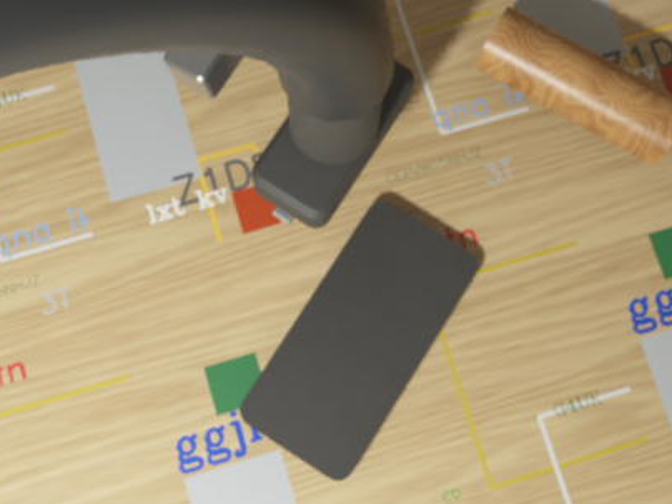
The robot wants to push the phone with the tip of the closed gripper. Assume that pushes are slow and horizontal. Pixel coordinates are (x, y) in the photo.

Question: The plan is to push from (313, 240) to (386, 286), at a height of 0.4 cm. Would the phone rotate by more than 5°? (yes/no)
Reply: yes
